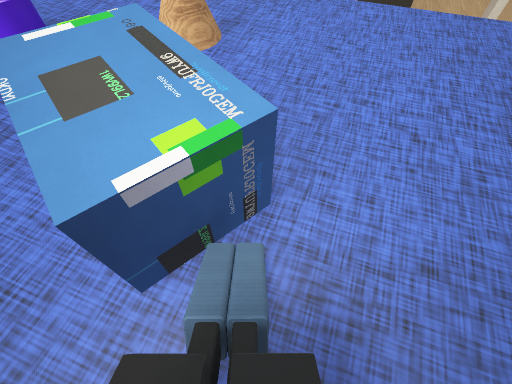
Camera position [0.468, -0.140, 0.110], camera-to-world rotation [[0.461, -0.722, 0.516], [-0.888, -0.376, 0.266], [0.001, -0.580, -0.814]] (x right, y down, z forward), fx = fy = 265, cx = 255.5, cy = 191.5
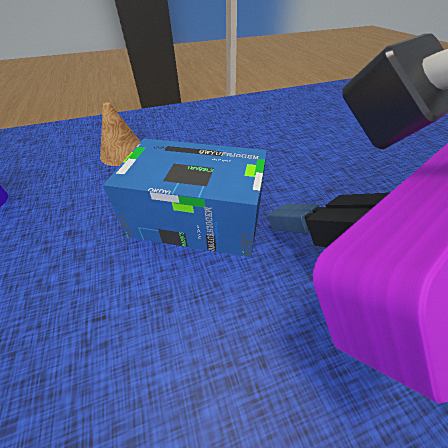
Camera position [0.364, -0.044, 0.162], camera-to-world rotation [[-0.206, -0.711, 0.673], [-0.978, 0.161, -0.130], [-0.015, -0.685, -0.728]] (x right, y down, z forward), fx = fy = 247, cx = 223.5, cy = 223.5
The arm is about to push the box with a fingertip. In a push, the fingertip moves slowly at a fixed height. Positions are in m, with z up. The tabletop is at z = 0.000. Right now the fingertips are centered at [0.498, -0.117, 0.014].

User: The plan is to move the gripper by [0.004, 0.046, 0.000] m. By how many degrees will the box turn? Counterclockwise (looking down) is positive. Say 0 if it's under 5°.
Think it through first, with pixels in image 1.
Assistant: The push goes from [236, 259] to [147, 203].
In image 1, it goes mostly left.
The center of mass is at [138, 131]. Projected to the push's height, it's at [148, 152].
The push's line passes below the center of mass.
Pushing left, below the center of mass, turns it clockwise.
Answer: -16

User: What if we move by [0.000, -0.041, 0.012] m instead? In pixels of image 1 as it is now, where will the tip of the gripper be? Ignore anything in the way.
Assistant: [353, 305]

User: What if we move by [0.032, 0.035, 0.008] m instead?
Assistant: [203, 157]
